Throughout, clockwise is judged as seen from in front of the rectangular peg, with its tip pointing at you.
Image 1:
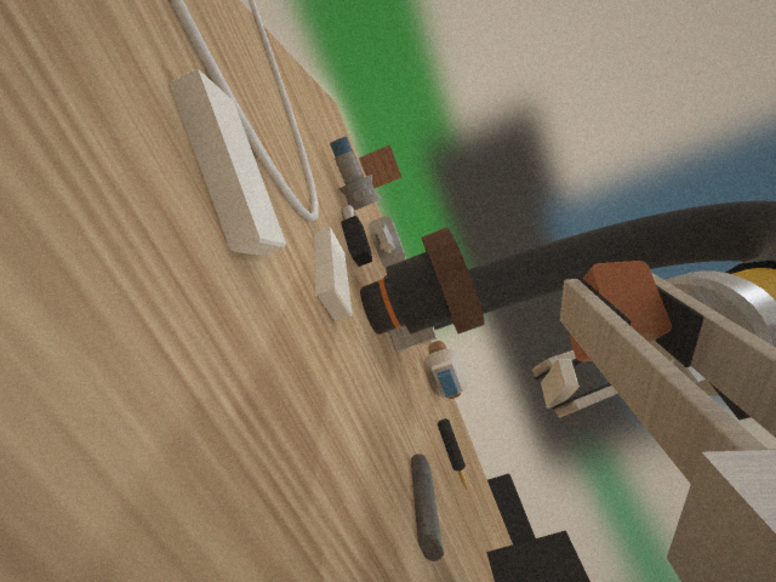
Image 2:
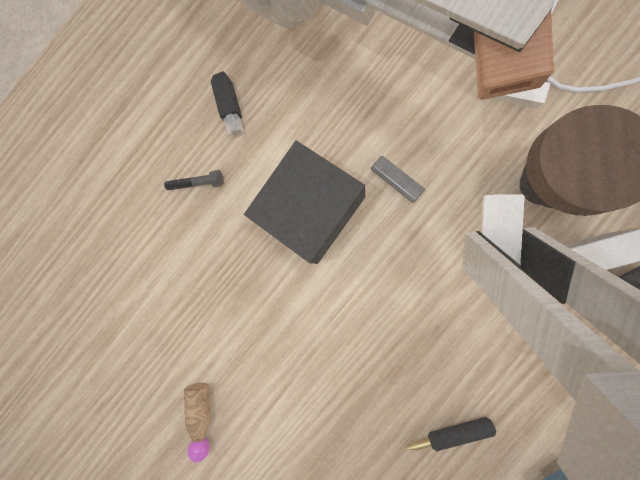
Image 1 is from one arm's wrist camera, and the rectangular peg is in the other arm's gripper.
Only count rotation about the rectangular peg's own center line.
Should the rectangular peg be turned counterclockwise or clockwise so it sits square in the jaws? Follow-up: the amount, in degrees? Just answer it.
19° counterclockwise
